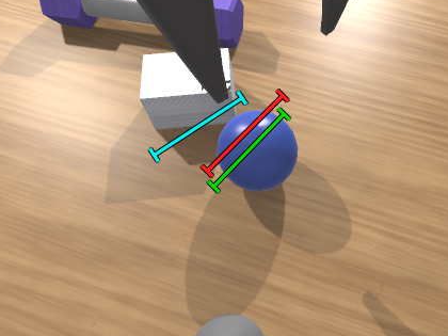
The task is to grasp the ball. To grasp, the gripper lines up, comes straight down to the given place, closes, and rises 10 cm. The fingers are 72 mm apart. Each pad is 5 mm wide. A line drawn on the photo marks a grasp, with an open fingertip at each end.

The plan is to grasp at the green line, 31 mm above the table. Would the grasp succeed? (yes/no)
yes
